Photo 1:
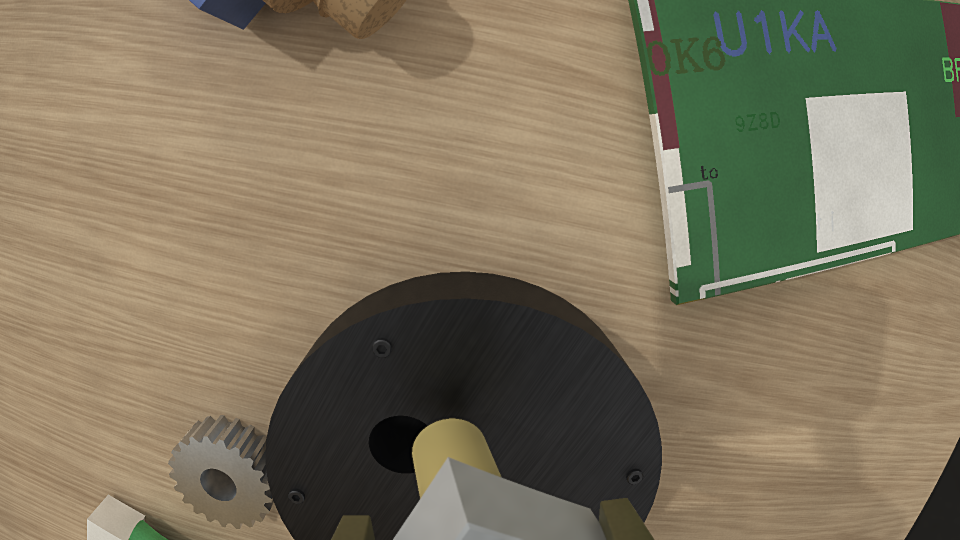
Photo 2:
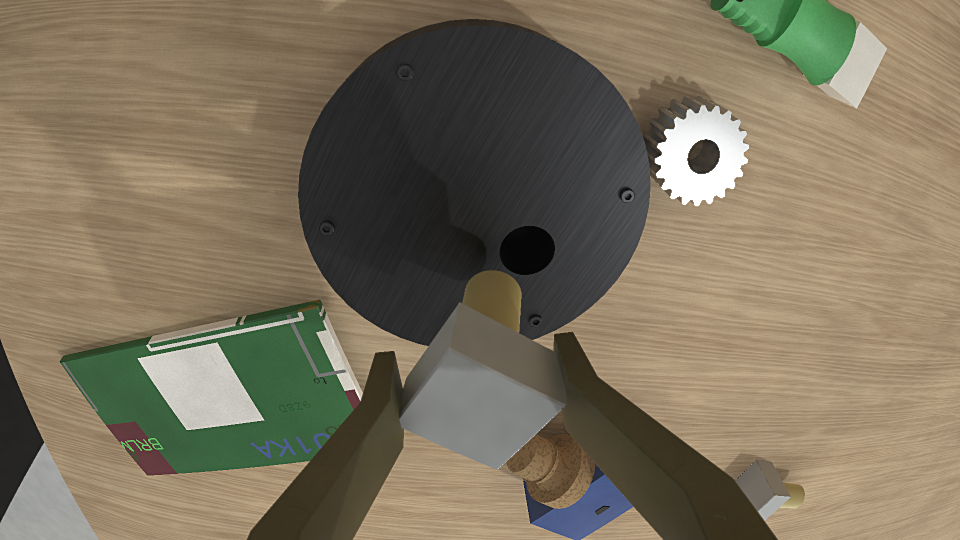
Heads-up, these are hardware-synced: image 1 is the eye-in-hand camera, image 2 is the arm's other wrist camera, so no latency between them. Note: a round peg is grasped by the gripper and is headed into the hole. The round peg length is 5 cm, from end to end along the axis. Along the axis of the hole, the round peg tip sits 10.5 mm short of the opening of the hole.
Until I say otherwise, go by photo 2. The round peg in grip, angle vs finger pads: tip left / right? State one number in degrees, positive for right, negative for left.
10

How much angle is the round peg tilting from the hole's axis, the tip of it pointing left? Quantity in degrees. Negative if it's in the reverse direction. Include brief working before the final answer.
Tip at (493, 290)
30 mm back along its center line: (484, 358)
If it were straight, that would be at (505, 357)
The difference has a component of 21.0 px left
At about 4.07 px/mm, that's 21.0 / 4.07 = 5.2 mm
Its rear end leans asin(5.2 / 30) = 10° that way, so its tip points right
Answer: -10

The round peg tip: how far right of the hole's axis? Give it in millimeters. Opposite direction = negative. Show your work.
Tip at (493, 290), hole at (527, 251)
Gap along the axis ≈ 10.5 mm
Pushed straight in, it lands at (490, 271)
Its miss has a component of 41.0 px left
Scale that way ≈ 3.27 px/mm
Offset = 41.0 / 3.27 = 12.5 mm
Answer: -12.5

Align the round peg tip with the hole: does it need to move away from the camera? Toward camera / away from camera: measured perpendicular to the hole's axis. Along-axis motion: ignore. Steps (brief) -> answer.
Photo 2: tip at (493, 290), hole at (527, 251)
Photo 1: tip at (448, 446), hole at (403, 445)
Let g be the gap along the axis, d the offset away from photo 2's camera, and s the offset to the right in photo 2
s ≈ -12.5 mm
In photo 2 it looks 8.0 mm out along the axis: 0.51 g + 0.86 d + 0.07 s = 8.0
In photo 1 it looks -1.6 mm out along the axis: 0.55 g - 0.76 d + 0.34 s = -1.6
Solving: g = 10.5 mm, d = 4.1 mm
Answer: No
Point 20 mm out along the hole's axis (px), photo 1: (394, 494)
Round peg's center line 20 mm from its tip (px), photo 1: (464, 500)
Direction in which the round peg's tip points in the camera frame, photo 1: [-0.21, -0.22, 0.95]
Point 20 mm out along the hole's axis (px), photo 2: (538, 286)
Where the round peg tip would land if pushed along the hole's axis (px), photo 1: (449, 422)

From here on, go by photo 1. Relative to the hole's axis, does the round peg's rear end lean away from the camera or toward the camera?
Toward
